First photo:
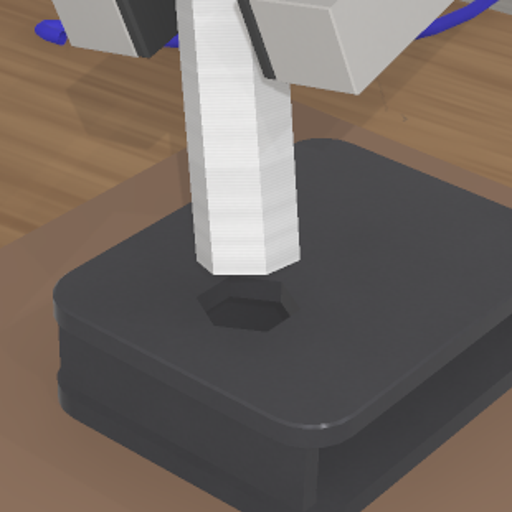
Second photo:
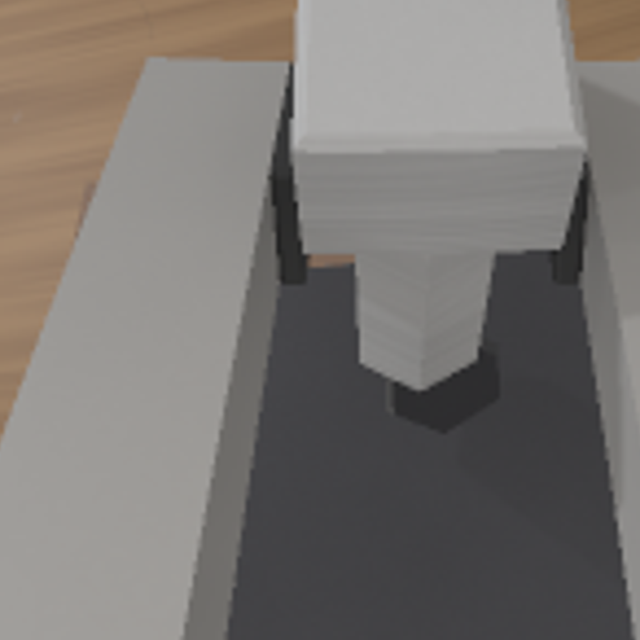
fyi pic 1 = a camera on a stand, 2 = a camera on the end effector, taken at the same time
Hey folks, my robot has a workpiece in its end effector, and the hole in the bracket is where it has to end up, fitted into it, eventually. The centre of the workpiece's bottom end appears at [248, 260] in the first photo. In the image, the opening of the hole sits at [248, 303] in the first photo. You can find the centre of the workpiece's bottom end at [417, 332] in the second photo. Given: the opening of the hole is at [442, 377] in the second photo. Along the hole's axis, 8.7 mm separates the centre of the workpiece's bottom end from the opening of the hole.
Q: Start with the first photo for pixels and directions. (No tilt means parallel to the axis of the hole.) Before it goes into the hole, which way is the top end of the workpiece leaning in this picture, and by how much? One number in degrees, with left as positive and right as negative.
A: 5°
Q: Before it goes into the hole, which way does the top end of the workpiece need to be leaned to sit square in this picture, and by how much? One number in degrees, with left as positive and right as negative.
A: -5°
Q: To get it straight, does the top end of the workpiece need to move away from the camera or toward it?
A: Toward
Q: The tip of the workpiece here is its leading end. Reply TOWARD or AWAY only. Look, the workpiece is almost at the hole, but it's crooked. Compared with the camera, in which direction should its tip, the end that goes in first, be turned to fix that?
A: AWAY
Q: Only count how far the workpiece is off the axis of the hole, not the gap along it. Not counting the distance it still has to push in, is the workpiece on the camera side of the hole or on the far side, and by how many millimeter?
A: On the camera side, 2 mm.
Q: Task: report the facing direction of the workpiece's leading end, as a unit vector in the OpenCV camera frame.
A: [0.06, 0.92, 0.38]
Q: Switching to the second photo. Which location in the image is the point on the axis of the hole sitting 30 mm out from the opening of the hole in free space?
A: [382, 242]
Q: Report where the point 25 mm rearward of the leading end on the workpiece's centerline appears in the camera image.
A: [422, 235]
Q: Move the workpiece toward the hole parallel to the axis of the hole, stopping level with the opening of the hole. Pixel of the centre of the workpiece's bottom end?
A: [432, 367]
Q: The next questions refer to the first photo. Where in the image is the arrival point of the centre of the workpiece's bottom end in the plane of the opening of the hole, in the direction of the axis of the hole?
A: [246, 310]
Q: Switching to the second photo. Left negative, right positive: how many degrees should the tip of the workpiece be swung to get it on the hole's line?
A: 10°
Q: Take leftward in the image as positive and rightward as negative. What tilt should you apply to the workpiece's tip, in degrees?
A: -10°
